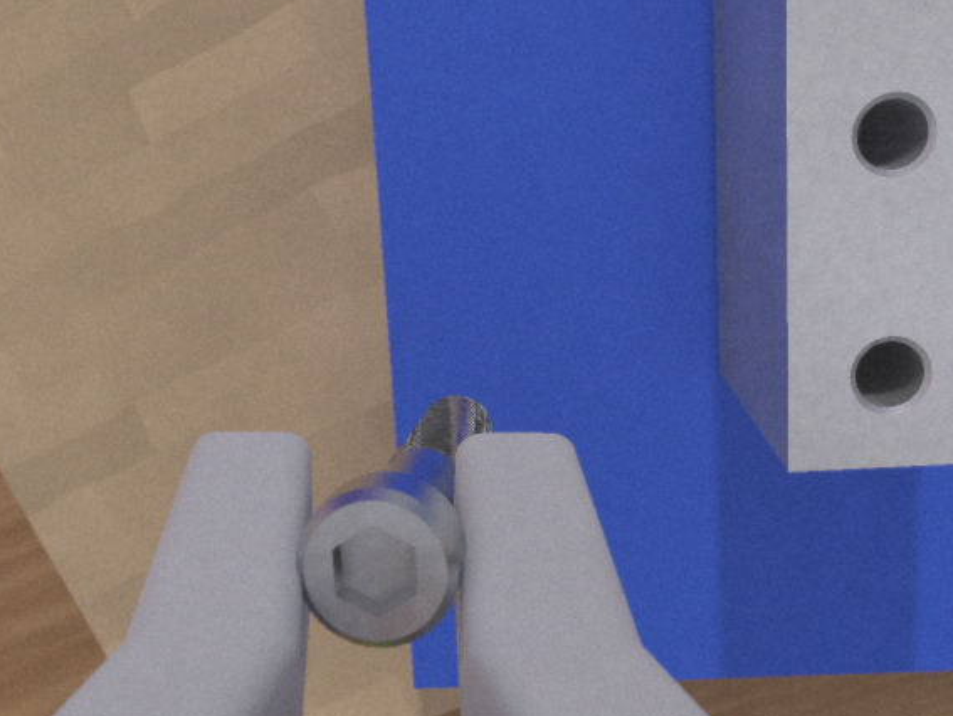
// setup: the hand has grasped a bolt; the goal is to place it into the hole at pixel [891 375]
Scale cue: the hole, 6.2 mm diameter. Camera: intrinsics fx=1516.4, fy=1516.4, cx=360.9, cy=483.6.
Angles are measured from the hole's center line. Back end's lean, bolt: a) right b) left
b

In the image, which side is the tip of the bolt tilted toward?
Right

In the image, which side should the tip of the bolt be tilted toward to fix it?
Left

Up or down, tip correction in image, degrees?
Up 3°

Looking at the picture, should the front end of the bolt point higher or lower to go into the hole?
higher

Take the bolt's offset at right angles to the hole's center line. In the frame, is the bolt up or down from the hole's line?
It's down from the line in the frame.

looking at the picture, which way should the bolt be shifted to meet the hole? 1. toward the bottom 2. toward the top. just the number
2

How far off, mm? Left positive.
39.5 mm

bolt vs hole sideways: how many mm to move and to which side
39.5 mm, right

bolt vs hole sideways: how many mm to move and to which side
39.5 mm, right
